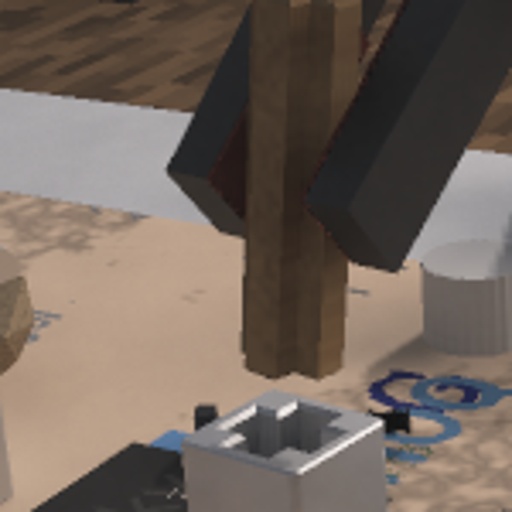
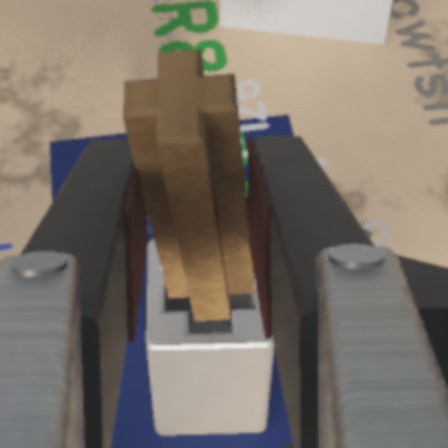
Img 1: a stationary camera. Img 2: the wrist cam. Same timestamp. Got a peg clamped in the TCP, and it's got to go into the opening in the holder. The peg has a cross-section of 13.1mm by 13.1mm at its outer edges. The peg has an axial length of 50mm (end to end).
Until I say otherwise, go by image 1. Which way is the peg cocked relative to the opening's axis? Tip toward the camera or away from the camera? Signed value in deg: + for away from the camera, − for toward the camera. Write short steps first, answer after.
If it were straight, the peg would be seen about 67° from end-on
It's seen about 67° from end-on
Its top leans 67 - 67 = 0°
=> 0
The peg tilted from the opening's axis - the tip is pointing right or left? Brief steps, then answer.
Tip at (291, 364)
30 mm back along its center line: (300, 146)
If it were straight, that would be at (274, 147)
The difference has a component of 25.7 px right
At about 7.91 px/mm, that's 25.7 / 7.91 = 3.2 mm
Its top leans asin(3.2 / 30) = 6° that way, so its tip points left
=> left
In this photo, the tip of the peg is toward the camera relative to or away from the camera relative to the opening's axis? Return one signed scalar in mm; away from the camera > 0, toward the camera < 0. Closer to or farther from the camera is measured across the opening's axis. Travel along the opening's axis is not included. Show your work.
Image 1: tip at (291, 364), opening at (282, 429)
Image 2: tip at (211, 280), opening at (209, 288)
Let g be the gap along the axis, d the offset away from image 1's camera, and s the offset to the right in image 1
s ≈ 1.8 mm
In image 1 it looks 8.5 mm out along the axis: 0.91 g + 0.42 d = 8.5
In image 2 it looks 1.2 mm out along the axis: 0.49 g - 0.65 d - 0.58 s = 1.2
Solving: g = 8.1 mm, d = 2.7 mm
=> 2.7
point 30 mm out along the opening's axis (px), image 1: (265, 216)
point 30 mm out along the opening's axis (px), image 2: (208, 181)
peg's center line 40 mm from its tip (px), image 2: (187, 139)
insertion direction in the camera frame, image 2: [0.00, 0.69, 0.72]
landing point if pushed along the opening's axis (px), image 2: (211, 306)
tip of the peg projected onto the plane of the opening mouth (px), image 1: (295, 419)
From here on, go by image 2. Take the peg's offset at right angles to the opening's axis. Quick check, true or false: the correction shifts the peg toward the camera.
False
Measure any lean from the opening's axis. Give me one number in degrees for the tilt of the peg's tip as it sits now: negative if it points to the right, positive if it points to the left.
-4°
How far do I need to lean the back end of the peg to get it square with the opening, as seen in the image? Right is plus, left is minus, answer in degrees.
4°
